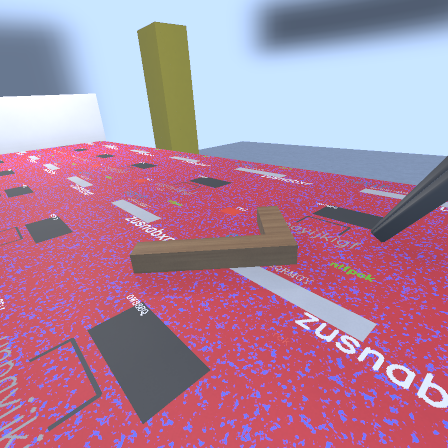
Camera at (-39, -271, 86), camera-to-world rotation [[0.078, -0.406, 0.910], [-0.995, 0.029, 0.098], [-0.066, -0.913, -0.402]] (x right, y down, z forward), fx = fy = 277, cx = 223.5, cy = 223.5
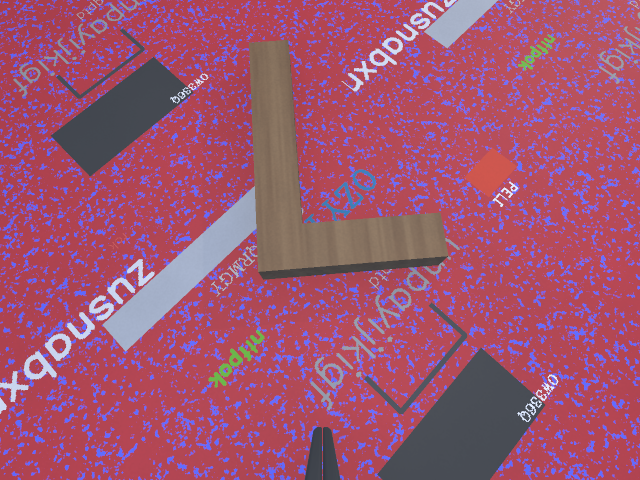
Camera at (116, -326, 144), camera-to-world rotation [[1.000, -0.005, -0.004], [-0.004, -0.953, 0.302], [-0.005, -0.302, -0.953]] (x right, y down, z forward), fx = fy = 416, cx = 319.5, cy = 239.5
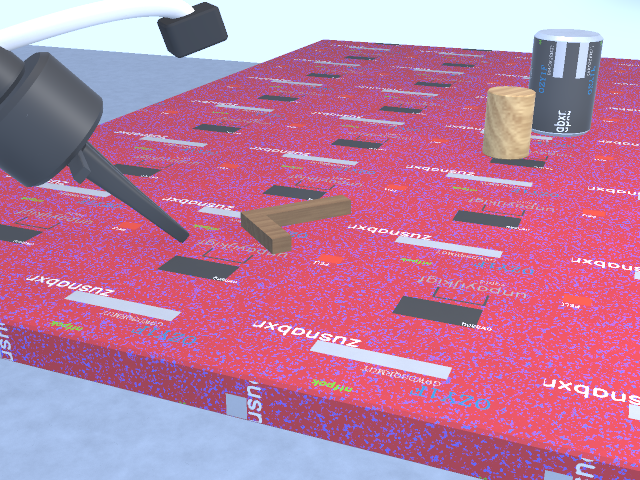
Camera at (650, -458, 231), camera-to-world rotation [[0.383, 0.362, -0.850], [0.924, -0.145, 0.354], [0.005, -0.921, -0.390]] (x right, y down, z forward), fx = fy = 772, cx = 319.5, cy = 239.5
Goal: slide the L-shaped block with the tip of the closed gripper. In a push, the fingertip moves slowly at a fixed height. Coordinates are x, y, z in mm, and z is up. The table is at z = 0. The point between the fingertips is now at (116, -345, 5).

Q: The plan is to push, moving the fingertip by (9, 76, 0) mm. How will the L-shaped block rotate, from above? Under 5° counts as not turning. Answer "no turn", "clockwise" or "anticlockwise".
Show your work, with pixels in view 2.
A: The push goes from (322, 435) to (345, 204).
In view 2, it goes mostly up.
The center of mass is at (307, 182).
The push's line passes right of the center of mass.
Pushing up, right of the center of mass, turns it counterclockwise.
Answer: anticlockwise

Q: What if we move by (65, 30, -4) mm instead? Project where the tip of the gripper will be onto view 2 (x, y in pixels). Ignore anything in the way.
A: (516, 336)
